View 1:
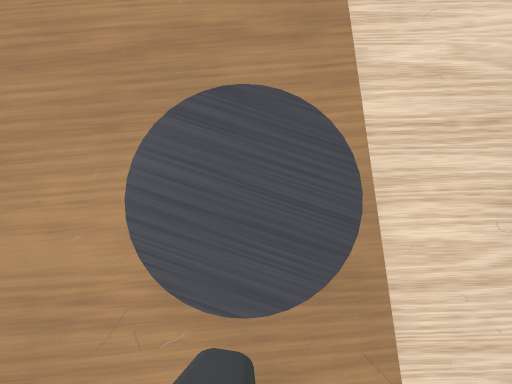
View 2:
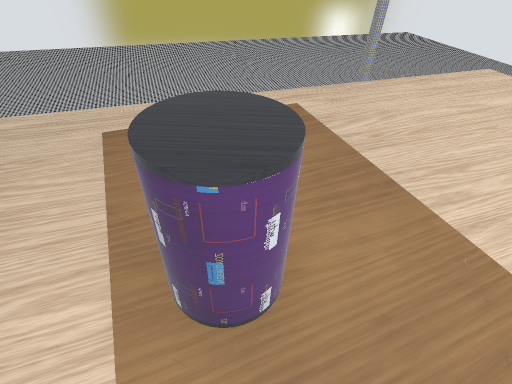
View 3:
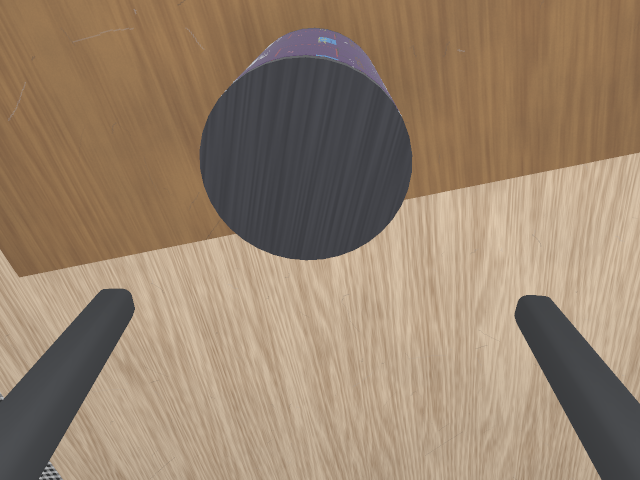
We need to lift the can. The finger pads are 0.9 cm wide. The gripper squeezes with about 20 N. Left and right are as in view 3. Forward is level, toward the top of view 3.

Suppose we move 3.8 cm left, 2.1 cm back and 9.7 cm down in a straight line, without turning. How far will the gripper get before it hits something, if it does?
About 7.8 cm
